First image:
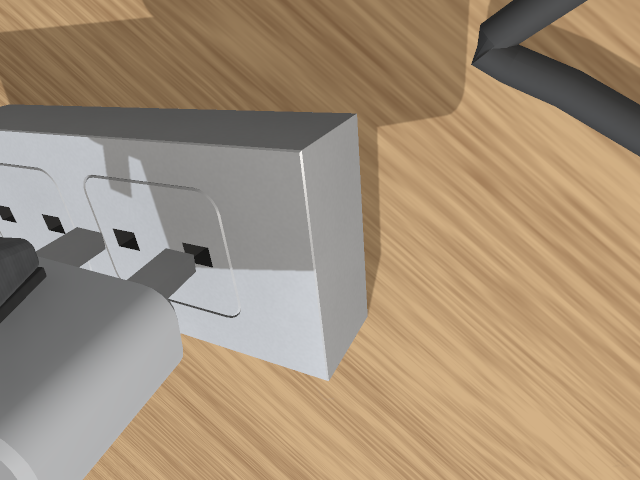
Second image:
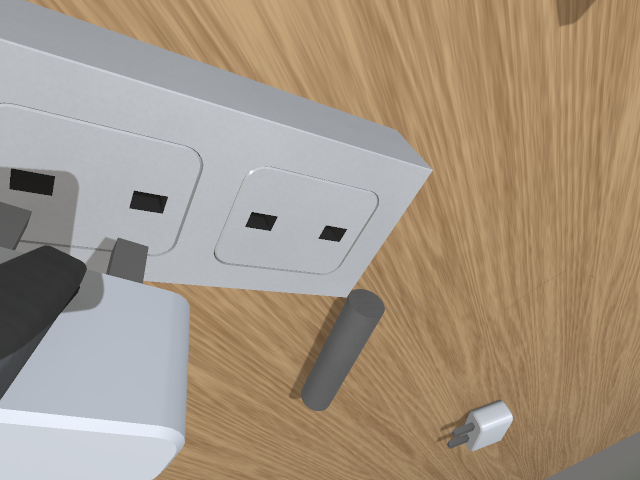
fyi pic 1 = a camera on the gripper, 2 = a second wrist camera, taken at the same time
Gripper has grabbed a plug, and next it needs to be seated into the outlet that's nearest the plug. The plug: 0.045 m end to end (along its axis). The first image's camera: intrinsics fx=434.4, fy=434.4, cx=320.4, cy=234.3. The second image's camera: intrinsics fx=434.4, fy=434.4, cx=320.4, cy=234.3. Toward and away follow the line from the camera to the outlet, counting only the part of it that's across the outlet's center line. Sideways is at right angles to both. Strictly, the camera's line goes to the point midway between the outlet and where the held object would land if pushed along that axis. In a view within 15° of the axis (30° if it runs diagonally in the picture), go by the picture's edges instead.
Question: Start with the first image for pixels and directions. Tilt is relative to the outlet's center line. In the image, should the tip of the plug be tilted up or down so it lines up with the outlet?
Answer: down

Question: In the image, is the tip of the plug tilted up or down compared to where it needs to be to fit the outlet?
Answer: up

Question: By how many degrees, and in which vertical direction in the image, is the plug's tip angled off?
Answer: 3° up

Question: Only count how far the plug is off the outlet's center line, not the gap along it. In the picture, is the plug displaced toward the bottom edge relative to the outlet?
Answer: No

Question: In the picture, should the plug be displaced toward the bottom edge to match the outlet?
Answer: Yes

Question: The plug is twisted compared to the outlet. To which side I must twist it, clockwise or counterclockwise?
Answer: Counterclockwise

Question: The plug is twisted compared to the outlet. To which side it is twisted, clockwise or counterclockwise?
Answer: Clockwise

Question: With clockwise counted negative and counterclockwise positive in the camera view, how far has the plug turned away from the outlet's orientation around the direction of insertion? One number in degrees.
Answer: -7°

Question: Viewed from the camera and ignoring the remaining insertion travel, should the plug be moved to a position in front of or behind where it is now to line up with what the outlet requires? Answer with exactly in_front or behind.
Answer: behind

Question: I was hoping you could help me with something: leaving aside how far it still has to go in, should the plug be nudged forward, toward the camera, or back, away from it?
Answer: back

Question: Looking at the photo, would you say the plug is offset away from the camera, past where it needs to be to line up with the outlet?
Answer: No

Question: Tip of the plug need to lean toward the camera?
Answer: Yes

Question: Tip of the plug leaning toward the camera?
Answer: No
